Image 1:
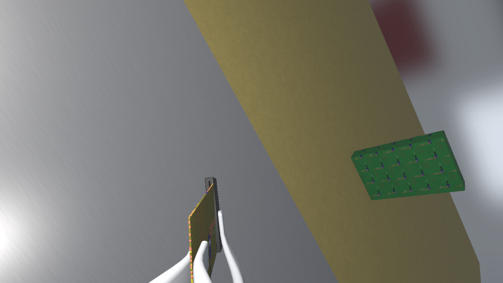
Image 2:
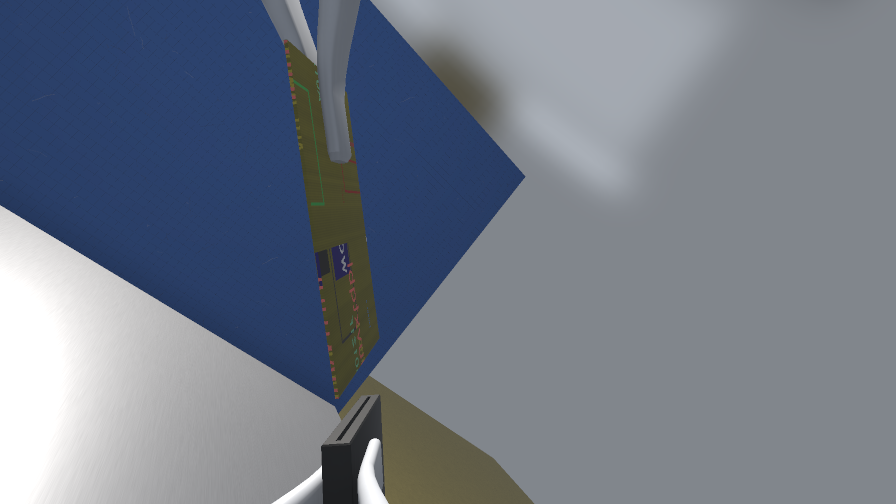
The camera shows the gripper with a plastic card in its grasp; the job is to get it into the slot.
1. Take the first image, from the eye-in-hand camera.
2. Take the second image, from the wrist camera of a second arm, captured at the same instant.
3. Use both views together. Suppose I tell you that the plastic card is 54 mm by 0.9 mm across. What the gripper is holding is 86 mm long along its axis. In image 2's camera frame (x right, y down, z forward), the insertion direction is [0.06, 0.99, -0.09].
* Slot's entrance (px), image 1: [212, 214]
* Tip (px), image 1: [214, 218]
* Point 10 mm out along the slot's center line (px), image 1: [211, 215]
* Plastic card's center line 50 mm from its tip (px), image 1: [204, 245]
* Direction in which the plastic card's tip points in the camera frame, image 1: [-0.02, -0.03, 1.00]
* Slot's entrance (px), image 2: [356, 414]
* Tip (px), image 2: [361, 363]
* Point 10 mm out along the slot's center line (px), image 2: [355, 380]
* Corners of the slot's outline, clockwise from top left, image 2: [367, 397], [370, 396], [341, 439], [336, 439]
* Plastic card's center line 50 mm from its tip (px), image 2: [338, 197]
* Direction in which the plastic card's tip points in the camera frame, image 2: [0.11, 0.99, 0.10]
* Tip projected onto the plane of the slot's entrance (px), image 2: [363, 415]
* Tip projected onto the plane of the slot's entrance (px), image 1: [216, 216]

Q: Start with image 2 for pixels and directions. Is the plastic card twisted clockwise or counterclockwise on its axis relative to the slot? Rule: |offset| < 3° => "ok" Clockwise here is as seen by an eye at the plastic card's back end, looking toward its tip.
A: Clockwise

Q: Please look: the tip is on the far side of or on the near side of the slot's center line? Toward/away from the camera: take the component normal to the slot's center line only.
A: Near side

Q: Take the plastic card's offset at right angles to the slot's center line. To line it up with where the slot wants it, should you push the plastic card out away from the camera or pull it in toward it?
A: Push out

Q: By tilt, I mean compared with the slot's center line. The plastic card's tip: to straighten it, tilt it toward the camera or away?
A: Toward, by 10°.

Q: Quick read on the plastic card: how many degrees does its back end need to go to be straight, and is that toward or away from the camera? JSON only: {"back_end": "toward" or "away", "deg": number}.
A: {"back_end": "away", "deg": 10}

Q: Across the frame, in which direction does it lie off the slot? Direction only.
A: right

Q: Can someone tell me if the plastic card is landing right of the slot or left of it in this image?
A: It's landing right of it.

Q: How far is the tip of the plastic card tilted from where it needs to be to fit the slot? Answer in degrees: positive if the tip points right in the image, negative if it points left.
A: +5°

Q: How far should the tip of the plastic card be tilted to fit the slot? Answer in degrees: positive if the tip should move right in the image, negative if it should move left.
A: -5°

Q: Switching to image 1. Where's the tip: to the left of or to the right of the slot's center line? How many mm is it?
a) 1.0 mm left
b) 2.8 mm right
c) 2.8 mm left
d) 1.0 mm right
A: b

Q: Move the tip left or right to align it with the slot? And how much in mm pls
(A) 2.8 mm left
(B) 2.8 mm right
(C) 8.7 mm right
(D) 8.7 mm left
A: A

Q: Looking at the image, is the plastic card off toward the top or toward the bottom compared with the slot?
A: It's off toward the bottom of the image.
